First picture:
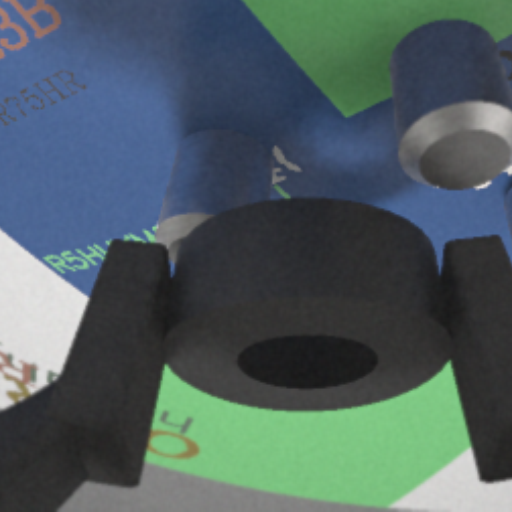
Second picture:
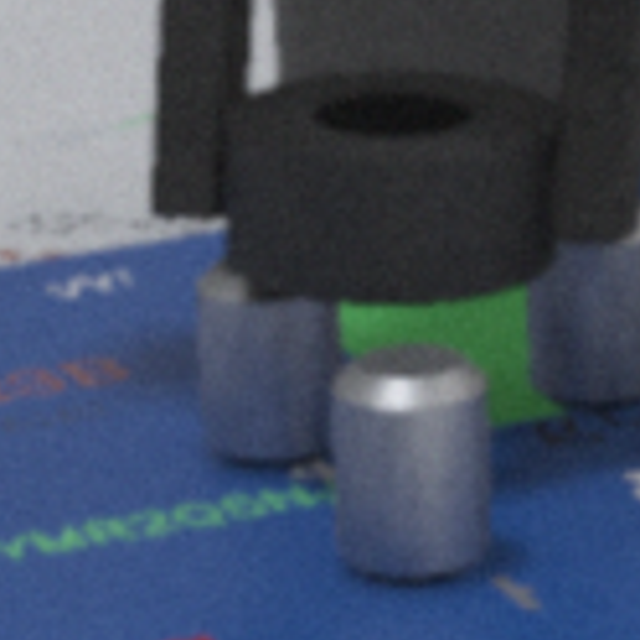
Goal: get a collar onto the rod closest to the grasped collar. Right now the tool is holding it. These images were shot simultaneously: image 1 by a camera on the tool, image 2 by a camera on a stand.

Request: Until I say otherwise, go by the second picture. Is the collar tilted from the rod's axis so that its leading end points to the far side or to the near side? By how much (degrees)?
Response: Far side, 1 degree
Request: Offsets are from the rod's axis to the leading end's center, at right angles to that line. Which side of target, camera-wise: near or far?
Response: Near.
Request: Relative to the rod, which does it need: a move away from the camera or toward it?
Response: away
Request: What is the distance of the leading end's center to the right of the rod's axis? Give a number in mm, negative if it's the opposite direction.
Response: 11.6
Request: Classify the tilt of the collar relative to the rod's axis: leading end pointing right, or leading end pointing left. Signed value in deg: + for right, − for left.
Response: -3
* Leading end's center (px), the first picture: (306, 272)
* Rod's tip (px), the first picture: (207, 258)
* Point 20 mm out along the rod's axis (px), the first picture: (182, 397)
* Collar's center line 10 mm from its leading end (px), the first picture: (307, 339)
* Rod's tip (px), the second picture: (267, 260)
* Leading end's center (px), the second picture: (390, 256)
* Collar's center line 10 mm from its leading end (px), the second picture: (392, 150)
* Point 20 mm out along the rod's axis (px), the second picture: (259, 49)
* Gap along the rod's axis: 0.8 mm
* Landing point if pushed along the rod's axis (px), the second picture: (390, 264)
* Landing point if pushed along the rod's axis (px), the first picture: (306, 266)
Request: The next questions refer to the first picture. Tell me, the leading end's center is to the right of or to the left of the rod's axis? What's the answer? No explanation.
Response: Right
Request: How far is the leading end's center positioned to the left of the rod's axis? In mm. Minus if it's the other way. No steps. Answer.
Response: -12.0
